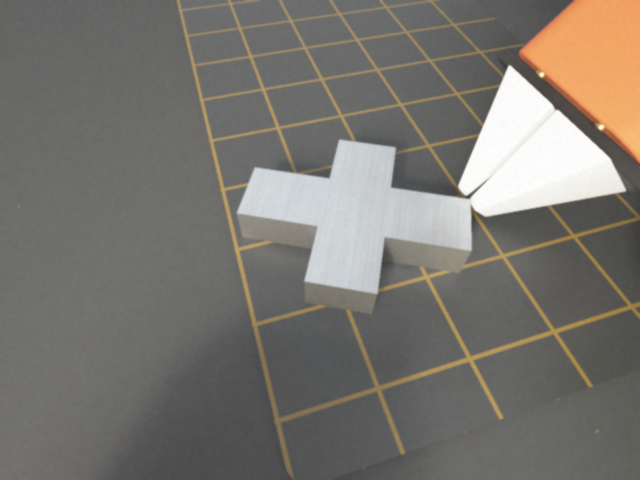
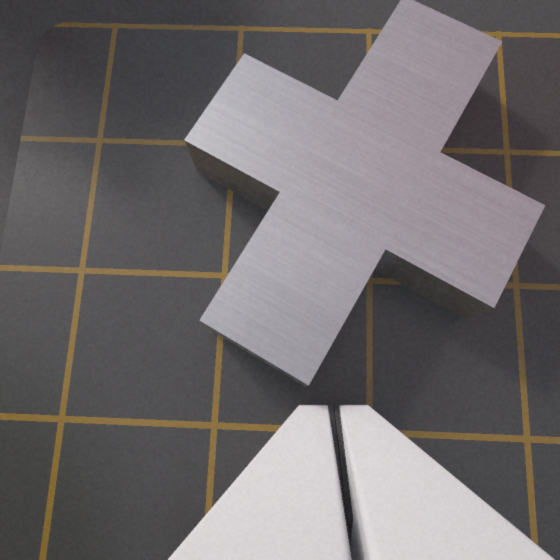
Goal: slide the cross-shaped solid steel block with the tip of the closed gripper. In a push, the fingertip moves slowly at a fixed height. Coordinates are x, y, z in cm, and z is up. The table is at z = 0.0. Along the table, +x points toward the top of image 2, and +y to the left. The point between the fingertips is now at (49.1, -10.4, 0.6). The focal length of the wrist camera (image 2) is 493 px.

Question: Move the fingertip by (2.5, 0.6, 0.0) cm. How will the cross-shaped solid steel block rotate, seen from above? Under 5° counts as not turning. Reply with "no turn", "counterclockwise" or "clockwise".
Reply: clockwise

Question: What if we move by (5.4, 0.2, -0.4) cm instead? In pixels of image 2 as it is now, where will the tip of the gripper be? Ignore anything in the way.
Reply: (320, 207)

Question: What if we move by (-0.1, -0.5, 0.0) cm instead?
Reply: (356, 424)
